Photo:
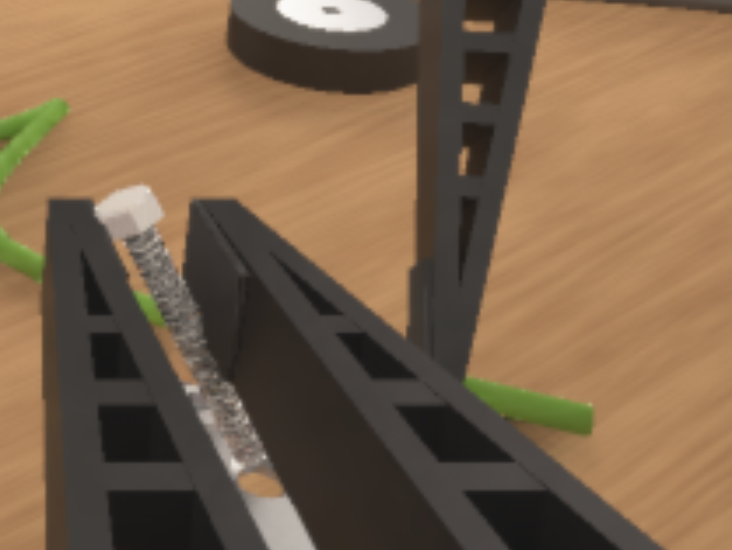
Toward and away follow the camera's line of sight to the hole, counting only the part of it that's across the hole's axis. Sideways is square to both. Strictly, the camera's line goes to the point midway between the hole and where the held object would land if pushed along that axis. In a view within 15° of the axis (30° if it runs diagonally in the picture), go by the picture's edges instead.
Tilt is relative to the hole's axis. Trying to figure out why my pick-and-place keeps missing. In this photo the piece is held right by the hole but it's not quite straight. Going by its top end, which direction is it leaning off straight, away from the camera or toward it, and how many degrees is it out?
Away from the camera, 4.7°
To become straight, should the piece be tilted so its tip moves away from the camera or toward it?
It should be tilted so its tip moves away from the camera.
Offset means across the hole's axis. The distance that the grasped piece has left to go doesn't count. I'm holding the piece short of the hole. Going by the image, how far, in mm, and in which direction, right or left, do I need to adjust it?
1.2 mm, right
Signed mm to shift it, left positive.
-1.2 mm
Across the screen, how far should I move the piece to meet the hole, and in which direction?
1.2 mm to the right
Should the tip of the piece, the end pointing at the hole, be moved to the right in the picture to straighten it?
No
